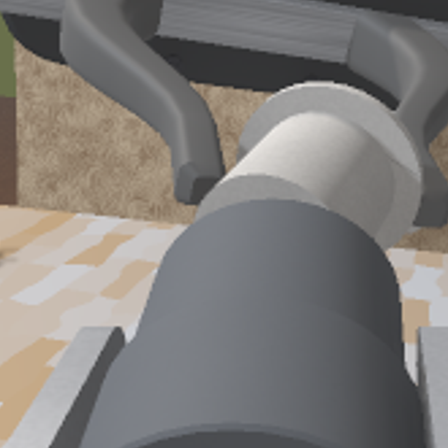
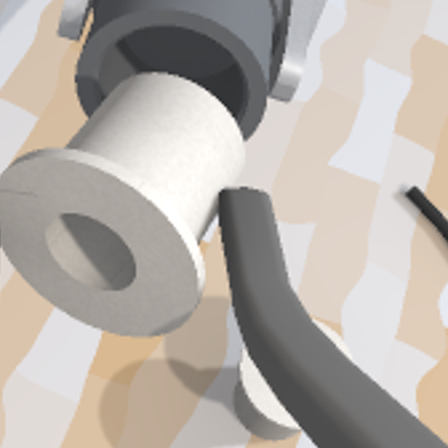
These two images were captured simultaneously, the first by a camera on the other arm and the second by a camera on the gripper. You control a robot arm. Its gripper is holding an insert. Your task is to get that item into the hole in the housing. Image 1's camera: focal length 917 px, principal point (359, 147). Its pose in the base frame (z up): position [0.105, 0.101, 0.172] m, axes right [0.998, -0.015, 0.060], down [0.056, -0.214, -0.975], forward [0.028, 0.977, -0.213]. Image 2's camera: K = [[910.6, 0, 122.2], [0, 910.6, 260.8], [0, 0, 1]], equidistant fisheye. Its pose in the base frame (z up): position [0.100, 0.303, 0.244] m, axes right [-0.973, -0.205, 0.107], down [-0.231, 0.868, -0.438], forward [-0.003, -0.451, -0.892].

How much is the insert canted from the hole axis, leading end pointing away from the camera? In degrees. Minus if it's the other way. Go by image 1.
0
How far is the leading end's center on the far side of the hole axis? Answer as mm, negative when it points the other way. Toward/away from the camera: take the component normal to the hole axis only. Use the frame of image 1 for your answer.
-0.3
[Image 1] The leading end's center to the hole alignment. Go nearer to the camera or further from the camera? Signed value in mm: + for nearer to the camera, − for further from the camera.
-0.3
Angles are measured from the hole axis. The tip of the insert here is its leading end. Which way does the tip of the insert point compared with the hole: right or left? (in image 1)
Left
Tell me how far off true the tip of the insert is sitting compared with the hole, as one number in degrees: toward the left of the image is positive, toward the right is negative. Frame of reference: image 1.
17°
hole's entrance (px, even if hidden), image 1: (277, 305)
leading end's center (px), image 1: (269, 250)
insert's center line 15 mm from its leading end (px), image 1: (305, 203)
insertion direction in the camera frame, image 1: [0.00, 0.45, -0.89]
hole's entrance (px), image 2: (170, 91)
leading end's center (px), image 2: (173, 138)
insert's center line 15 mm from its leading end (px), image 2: (129, 198)
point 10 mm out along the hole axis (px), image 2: (161, 129)
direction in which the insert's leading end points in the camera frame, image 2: [0.45, -0.66, 0.60]
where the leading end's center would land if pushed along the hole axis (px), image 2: (183, 91)
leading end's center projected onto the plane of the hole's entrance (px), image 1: (261, 301)
